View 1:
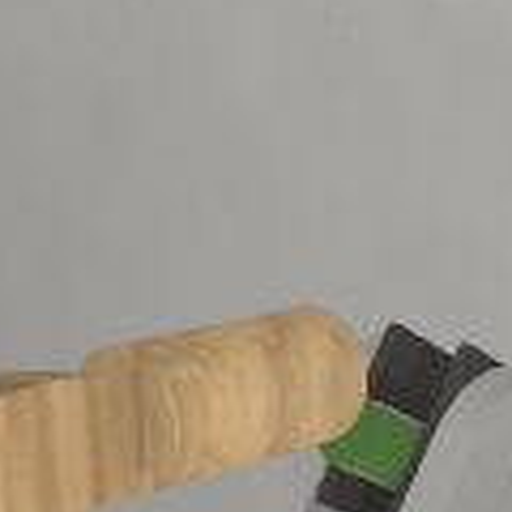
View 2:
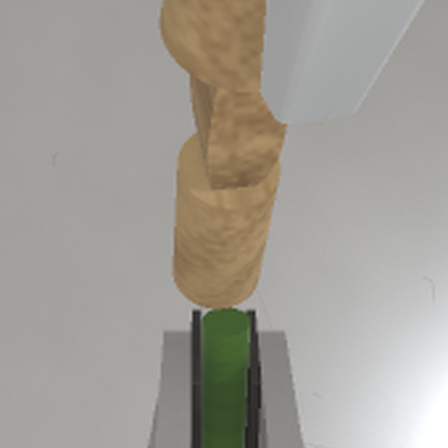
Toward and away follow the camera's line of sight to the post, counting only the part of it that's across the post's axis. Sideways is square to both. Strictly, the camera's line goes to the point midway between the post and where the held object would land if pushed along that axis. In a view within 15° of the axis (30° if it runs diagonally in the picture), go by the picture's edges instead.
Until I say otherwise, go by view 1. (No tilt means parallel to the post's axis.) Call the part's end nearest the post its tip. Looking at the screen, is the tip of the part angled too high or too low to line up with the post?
Too high
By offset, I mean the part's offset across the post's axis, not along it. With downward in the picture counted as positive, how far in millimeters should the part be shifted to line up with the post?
+2.8 mm
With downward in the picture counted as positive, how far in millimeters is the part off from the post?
-2.8 mm
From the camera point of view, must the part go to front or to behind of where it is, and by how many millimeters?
To front, 1.6 mm
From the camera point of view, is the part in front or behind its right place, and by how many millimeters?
Behind, 1.6 mm
